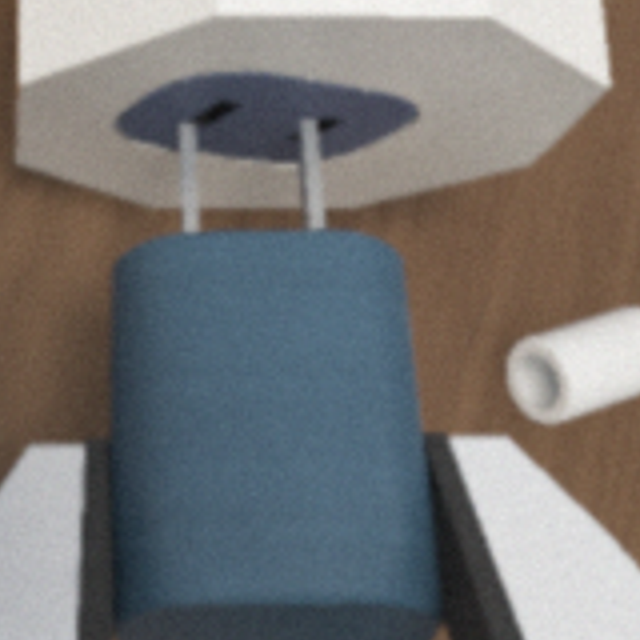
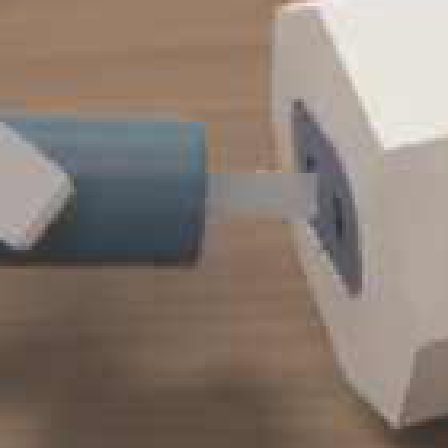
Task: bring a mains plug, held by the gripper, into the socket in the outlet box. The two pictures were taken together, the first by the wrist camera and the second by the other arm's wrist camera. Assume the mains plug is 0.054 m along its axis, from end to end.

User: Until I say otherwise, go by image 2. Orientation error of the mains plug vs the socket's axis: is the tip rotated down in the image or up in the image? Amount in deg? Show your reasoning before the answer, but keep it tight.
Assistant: Tip at [308, 193]
30 mm back along its center line: [106, 189]
If it were straight, that would be at [112, 240]
The difference has a component of 50.7 px up in the image
At about 6.92 px/mm, that's 50.7 / 6.92 = 7.3 mm
Its tail end leans asin(7.3 / 30) = 14° that way, so its tip points down in the image
Answer: down, 14°
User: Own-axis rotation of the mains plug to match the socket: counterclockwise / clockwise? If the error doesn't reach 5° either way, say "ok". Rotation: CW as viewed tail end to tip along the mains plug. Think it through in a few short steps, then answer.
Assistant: Across its tip, its midline runs from [307, 214] to [309, 172]
Matched to the socket, that would run from [305, 211] to [311, 174]
So it's rolled about 28° counterclockwise
Answer: clockwise
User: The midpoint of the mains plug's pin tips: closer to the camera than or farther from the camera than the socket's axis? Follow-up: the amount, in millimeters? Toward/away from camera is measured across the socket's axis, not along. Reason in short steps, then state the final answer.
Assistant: Image 2: tip at [308, 193], socket at [324, 197]
Image 1: tip at [246, 135], socket at [265, 122]
Let g be the gap along the axis, d the offset away from image 2's camera, and s the offset downward in image 2
s ≈ -1.2 mm
In image 2 it looks 2.2 mm out along the axis: 0.97 g + 0.23 d = 2.2
In image 1 it looks -2.0 mm across the axis (right is positive): -1.0 d + 0.02 s = -2.0
Solving: g = 1.8 mm, d = 2.0 mm
Answer: farther, 2.0 mm
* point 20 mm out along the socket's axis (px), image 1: [273, 303]
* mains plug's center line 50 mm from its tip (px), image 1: [273, 593]
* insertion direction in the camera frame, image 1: [-0.01, -0.96, 0.27]
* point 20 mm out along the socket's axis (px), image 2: [193, 229]
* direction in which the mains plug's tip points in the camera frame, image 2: [0.96, 0.01, 0.28]
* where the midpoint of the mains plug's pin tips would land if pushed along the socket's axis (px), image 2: [320, 190]
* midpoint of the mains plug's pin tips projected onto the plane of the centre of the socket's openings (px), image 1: [245, 119]
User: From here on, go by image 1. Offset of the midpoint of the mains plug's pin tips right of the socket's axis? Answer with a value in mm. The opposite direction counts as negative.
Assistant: -2.0
